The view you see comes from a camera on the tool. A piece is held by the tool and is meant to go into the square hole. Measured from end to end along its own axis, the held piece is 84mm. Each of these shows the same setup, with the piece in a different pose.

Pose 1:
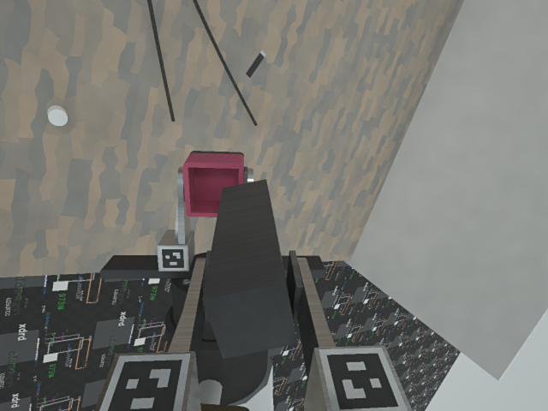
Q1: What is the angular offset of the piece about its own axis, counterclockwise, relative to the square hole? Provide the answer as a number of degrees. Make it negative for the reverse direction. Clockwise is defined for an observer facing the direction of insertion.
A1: 13
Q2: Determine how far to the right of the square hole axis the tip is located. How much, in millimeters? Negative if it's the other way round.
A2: 19
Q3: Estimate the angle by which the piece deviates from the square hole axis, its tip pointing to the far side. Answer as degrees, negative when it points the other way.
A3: 1
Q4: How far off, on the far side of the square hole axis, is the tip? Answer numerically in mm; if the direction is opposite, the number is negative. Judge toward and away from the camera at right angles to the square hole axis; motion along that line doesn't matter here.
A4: 1
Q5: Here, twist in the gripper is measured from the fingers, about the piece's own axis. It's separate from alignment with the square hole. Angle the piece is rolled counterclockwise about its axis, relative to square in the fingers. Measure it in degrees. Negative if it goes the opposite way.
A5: 13
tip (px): (249, 203)
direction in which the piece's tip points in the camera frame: [-0.09, -0.41, 0.91]

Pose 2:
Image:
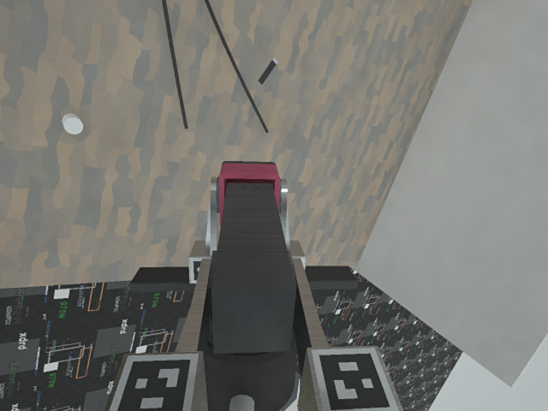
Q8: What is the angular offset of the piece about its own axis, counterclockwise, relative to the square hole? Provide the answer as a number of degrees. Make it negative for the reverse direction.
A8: 0
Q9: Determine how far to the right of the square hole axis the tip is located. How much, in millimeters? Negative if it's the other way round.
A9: 0
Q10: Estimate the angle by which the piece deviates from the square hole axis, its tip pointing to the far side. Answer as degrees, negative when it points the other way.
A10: 0
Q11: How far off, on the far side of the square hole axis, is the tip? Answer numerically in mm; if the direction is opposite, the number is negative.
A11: 0
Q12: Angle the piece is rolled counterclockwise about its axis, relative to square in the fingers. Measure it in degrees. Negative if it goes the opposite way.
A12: 0
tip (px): (249, 203)
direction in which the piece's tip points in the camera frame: [-0.09, -0.41, 0.91]

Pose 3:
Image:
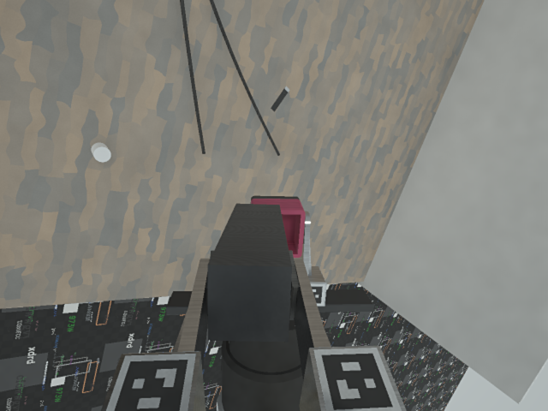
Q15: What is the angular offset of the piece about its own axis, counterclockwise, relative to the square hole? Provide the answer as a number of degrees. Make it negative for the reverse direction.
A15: 0
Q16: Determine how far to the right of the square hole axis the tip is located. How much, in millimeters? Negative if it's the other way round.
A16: -10
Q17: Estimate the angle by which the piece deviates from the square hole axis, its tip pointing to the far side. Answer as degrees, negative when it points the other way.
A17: 10
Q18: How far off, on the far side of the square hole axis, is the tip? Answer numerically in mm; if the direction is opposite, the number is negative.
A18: -13
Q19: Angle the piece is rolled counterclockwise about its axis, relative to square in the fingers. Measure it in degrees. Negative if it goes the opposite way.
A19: 0
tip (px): (257, 225)
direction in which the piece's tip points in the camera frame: [-0.03, -0.21, 0.98]

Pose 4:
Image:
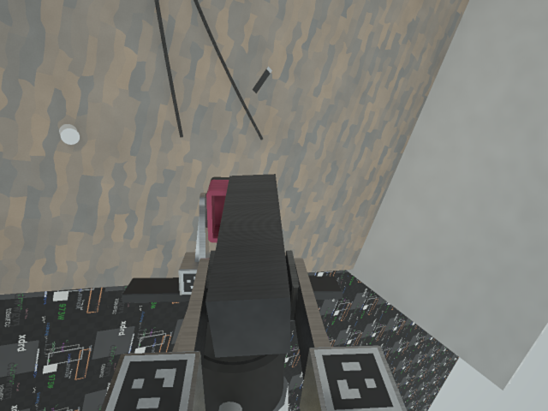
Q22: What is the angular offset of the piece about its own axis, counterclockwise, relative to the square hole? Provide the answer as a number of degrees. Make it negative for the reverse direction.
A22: 5
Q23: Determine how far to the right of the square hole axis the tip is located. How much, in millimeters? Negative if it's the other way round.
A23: 9
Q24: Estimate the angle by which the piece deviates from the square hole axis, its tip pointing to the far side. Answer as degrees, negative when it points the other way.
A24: -5
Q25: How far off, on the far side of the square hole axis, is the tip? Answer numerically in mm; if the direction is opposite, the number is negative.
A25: -16
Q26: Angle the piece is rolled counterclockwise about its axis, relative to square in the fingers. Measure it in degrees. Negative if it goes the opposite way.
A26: 5
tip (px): (253, 195)
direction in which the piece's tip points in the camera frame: [-0.05, -0.48, 0.87]

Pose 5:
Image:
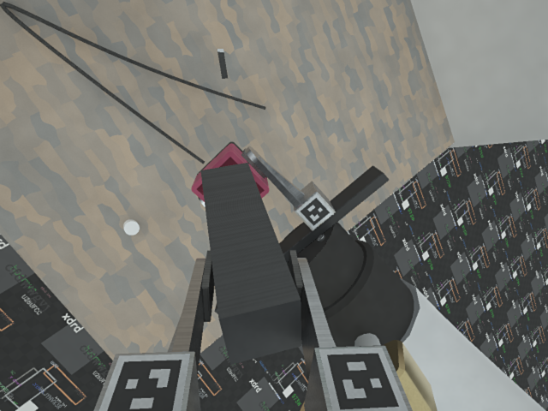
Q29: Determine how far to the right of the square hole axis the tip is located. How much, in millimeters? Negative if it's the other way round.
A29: -2
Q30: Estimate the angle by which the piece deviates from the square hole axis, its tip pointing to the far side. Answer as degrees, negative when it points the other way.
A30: -9
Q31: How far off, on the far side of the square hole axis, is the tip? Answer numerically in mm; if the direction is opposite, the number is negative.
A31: -6
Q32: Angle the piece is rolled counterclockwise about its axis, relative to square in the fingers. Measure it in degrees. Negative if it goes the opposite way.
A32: 7
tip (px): (227, 186)
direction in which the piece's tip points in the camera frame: [-0.24, -0.56, 0.79]

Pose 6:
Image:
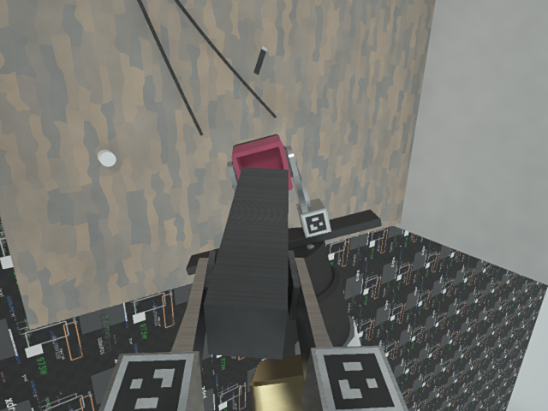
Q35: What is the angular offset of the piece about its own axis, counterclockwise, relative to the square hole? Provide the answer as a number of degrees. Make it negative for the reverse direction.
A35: -17
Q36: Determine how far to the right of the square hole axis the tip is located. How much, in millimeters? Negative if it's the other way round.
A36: -1
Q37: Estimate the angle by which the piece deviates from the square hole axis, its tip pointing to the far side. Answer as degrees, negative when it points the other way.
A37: -8
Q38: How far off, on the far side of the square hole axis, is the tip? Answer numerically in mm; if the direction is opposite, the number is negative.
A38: -2
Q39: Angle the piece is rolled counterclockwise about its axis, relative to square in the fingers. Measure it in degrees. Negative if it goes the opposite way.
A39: 1
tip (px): (264, 188)
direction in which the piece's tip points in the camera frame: [0.04, -0.54, 0.84]

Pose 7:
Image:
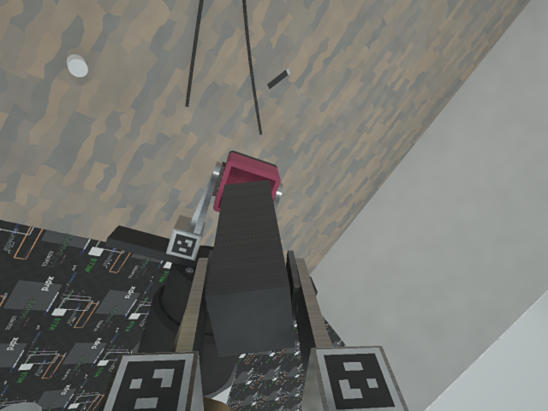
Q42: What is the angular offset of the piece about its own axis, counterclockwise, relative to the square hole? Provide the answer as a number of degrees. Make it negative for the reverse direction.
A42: 26
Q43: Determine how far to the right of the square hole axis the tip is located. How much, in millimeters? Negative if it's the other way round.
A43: 1
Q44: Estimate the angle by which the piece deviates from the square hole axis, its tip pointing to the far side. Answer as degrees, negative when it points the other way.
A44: 0
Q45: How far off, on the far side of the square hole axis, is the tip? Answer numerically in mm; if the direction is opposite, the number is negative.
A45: -1
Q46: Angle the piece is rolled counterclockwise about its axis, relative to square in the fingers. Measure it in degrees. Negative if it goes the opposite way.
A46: 8
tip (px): (249, 202)
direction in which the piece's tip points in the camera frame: [-0.08, -0.42, 0.90]
